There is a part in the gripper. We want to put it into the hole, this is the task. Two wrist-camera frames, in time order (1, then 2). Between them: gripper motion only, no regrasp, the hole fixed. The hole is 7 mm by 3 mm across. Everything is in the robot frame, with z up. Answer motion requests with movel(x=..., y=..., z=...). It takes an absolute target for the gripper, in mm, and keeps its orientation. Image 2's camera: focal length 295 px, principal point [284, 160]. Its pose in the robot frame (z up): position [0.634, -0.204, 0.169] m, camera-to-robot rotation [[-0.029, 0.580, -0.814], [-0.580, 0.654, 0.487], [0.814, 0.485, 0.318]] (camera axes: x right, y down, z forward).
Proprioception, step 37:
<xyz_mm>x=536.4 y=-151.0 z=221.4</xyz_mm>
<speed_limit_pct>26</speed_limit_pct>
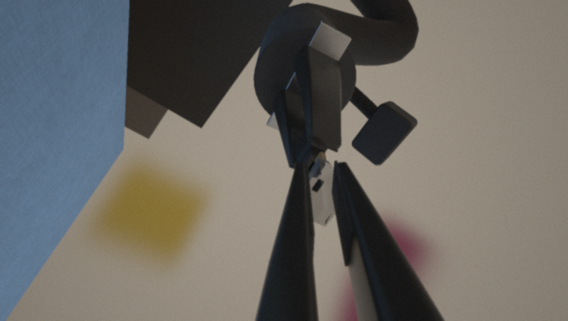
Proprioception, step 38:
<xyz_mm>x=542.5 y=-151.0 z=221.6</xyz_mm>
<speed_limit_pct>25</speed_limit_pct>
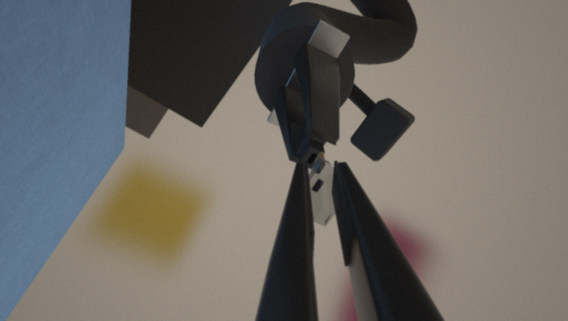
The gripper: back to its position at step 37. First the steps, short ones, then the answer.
Now at x=542.5 y=-151.0 z=221.6
Move by x=-6.1 y=0.0 z=-0.2
x: 542.5 - 6.1 = 536.4
y: -151.0 + 0.0 = -151.0
z: 221.6 - 0.2 = 221.4
So: movel(x=536.4, y=-151.0, z=221.4)
